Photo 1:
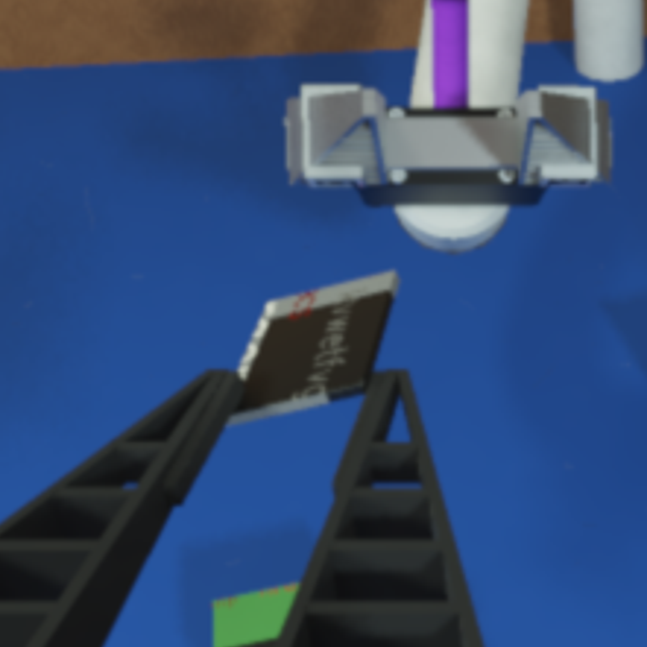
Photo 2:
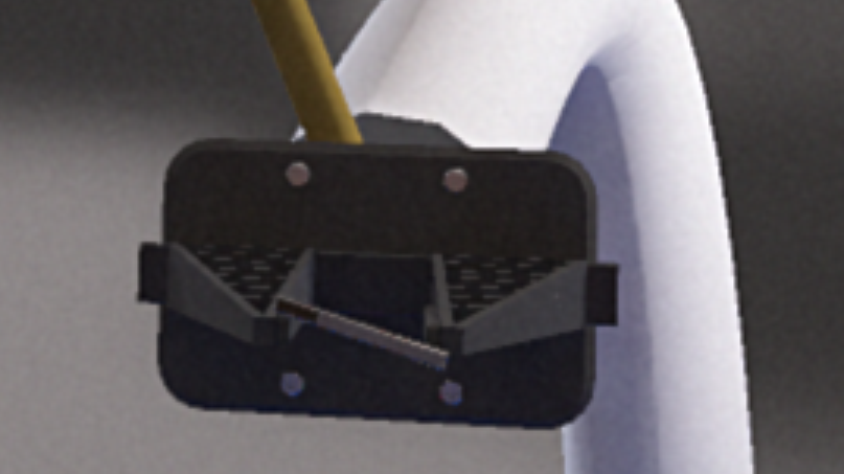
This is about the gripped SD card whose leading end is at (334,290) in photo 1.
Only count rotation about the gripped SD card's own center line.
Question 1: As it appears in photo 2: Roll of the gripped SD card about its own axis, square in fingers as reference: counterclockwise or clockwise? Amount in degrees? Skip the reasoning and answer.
clockwise, 16.1°
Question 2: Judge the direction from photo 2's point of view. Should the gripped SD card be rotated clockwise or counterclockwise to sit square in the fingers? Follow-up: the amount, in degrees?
counterclockwise, 16.1°
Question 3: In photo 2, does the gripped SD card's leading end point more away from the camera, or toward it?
toward
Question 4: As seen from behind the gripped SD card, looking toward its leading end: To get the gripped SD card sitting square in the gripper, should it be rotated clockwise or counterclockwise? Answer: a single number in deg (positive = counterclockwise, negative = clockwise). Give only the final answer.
-16.1
